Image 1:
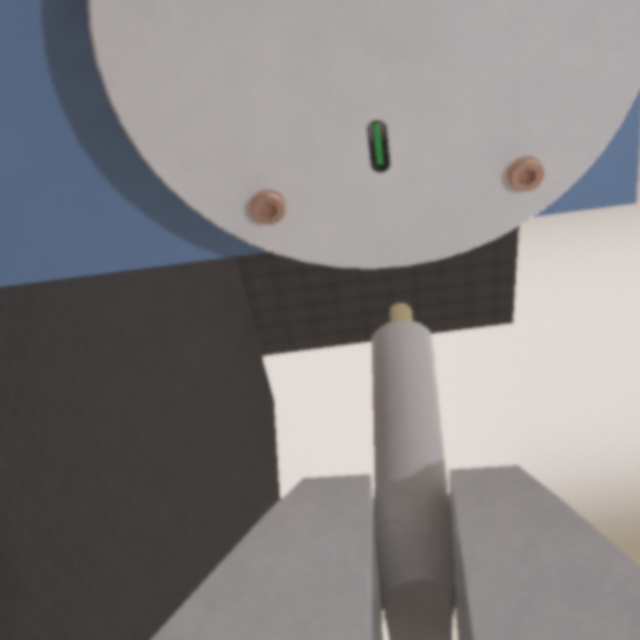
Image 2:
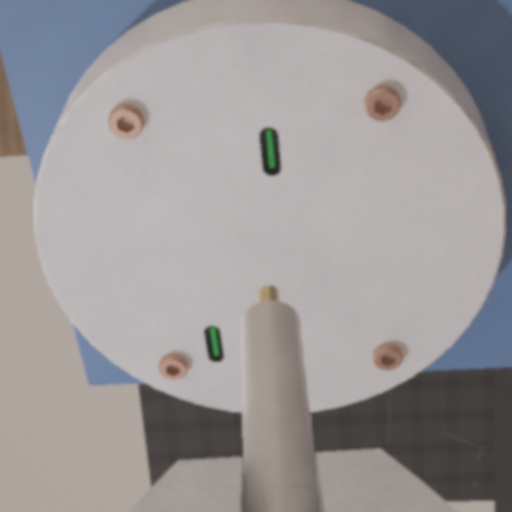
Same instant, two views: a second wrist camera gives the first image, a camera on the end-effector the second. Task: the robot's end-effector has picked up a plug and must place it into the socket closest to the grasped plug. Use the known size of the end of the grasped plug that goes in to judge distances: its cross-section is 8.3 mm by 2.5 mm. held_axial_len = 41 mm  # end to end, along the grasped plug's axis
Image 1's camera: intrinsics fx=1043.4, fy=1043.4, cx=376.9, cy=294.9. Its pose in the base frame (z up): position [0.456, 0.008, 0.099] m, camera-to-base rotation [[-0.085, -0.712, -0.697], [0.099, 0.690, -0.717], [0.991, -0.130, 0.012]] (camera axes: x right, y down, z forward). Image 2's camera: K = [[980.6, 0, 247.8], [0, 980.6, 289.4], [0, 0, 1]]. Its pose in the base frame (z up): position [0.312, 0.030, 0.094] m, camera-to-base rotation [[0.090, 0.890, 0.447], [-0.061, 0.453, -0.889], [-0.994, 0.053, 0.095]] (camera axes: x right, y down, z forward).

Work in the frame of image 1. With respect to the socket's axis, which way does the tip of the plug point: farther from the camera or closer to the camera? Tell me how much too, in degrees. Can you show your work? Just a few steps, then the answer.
Tip at (401, 330)
30 mm back along its center line: (413, 527)
If it were straight, that would be at (434, 521)
The difference has a component of 3.1 px farther from the camera
At about 7.55 px/mm, that's 3.1 / 7.55 = 0.4 mm
Its rear end leans asin(0.4 / 30) = 1° that way, so its tip points closer to the camera
Final answer: Closer, 1 degree
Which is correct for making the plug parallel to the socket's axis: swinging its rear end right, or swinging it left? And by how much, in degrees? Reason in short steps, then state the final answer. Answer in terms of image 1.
Tip at (401, 330)
30 mm back along its center line: (413, 527)
If it were straight, that would be at (434, 521)
The difference has a component of 21.6 px left
At about 10.79 px/mm, that's 21.6 / 10.79 = 2.0 mm
Its rear end leans asin(2.0 / 30) = 4° that way, so its tip points right
Final answer: Right, 4 degrees
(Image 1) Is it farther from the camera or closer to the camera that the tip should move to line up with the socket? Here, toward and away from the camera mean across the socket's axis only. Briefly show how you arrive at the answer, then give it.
Image 1: tip at (401, 330), socket at (378, 146)
Image 2: tip at (269, 311), socket at (270, 152)
Let g be the gap along the axis, d the offset away from image 1's camera, and s the offset to the right in image 1
s ≈ -1.4 mm
In image 1 it looks 21.3 mm out along the axis: 0.44 g + 0.9 d + 0.01 s = 21.3
In image 2 it looks 19.3 mm out along the axis: 0.48 g - 0.86 d + 0.17 s = 19.3
Solving: g = 44.3 mm, d = 2.0 mm
Final answer: Closer
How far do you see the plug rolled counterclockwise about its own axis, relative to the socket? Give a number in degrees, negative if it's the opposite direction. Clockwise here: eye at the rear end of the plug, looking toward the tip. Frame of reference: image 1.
-2
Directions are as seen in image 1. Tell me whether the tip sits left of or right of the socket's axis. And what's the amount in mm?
Left, 1.4 mm
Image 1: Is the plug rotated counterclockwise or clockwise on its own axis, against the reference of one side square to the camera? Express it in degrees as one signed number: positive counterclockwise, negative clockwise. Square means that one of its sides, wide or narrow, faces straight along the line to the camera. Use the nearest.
0
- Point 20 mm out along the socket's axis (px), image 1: (391, 212)
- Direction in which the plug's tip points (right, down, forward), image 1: [-0.02, -0.58, 0.81]
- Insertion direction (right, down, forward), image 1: [-0.08, -0.56, 0.83]
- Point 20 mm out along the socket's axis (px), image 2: (266, 219)
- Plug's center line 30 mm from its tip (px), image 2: (281, 494)
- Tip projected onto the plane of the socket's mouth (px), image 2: (277, 140)
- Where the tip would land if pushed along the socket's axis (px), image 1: (371, 160)
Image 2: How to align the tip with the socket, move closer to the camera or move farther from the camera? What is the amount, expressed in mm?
Farther, 2.2 mm
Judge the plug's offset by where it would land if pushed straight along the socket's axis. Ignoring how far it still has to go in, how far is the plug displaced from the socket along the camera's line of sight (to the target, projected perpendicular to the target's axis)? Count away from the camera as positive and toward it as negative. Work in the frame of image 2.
-2.2 mm
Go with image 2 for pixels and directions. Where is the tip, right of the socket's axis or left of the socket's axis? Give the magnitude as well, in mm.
Right, 1.0 mm
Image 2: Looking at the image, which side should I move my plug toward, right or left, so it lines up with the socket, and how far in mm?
Left, 1.0 mm
